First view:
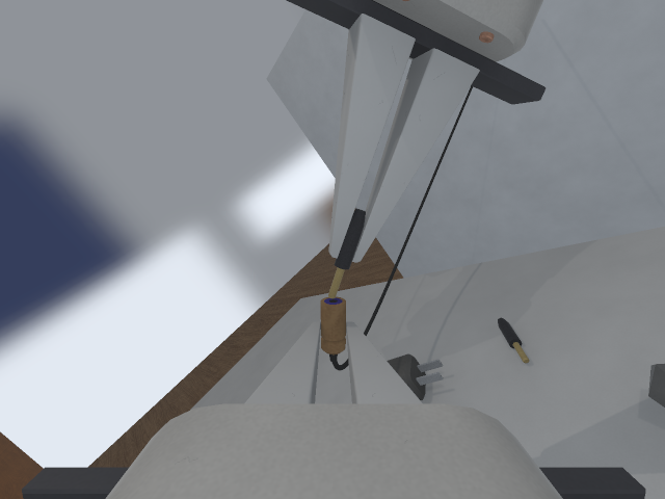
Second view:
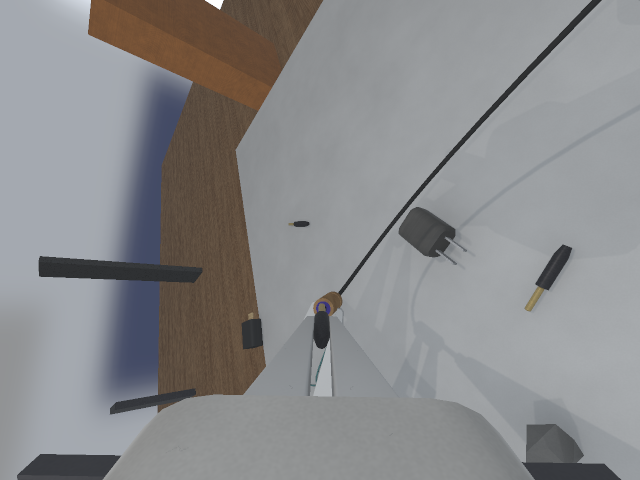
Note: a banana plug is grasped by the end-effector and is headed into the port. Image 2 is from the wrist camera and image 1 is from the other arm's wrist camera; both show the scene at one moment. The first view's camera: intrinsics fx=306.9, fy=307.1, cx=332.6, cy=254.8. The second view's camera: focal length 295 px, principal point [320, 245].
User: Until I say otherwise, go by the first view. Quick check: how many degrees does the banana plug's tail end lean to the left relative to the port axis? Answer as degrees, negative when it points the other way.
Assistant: -17

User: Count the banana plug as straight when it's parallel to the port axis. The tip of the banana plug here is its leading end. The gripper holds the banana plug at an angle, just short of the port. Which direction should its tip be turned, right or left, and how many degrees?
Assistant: Right, 17 degrees

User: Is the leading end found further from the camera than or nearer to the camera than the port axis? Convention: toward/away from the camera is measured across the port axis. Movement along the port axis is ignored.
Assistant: further

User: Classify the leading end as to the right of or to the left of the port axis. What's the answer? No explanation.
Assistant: left

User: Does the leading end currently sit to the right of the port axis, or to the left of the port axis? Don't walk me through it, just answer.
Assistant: left

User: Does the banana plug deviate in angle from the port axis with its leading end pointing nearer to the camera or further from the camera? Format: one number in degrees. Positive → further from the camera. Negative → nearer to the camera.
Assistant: 4

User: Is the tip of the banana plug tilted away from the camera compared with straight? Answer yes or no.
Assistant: yes

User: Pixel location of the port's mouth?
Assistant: [333, 301]

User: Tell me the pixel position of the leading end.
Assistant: [331, 297]

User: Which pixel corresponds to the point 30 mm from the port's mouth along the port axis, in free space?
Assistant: [333, 244]

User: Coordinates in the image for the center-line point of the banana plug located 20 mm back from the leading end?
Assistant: [343, 262]

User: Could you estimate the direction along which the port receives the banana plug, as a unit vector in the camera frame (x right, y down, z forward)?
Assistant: [0.00, 0.98, 0.22]

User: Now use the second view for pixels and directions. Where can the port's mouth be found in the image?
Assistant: [323, 308]

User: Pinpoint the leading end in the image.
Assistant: [321, 305]

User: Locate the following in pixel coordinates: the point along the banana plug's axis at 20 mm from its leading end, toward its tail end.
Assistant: [321, 319]

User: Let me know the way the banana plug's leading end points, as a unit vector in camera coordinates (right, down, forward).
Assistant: [0.01, -0.16, 0.99]

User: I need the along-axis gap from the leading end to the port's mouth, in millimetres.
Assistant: 1.3

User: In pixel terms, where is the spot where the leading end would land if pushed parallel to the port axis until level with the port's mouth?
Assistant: [322, 305]

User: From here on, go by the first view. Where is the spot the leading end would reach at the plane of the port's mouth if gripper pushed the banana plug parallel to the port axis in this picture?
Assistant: [331, 299]

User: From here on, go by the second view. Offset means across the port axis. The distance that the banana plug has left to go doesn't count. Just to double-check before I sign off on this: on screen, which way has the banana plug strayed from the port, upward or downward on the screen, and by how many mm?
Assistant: Upward, 2.0 mm

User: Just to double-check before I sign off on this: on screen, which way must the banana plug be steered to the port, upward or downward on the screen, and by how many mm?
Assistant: Downward, 2.0 mm
